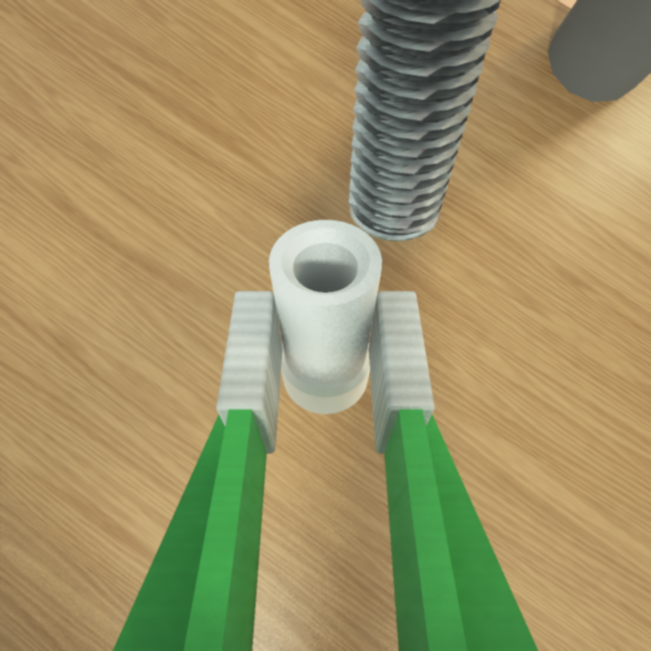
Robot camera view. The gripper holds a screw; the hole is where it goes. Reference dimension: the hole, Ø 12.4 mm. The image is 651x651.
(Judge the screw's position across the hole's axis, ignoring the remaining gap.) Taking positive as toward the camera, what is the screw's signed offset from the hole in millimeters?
+9.4 mm
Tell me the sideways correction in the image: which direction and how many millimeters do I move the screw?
Left, 9.8 mm
